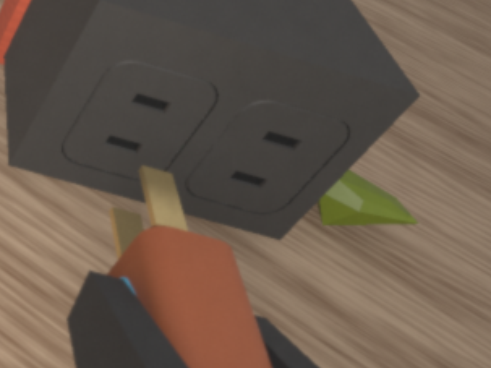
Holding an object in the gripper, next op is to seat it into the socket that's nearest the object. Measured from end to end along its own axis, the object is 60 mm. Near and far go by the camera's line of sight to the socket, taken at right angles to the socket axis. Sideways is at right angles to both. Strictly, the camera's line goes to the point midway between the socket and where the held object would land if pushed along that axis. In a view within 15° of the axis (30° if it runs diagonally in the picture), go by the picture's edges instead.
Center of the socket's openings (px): (136, 124)
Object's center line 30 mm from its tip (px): (168, 320)
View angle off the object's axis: 47°
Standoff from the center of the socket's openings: 17.7 mm
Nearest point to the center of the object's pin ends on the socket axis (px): (151, 183)
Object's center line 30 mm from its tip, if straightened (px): (168, 320)
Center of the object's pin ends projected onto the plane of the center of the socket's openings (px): (125, 132)
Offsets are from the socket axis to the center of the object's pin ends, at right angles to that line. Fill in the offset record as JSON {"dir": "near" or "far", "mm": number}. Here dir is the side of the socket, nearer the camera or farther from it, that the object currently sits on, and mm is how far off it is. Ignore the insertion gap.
{"dir": "far", "mm": 1.7}
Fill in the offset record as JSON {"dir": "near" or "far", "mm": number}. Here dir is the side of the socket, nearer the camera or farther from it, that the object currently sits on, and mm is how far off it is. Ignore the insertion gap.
{"dir": "far", "mm": 1.7}
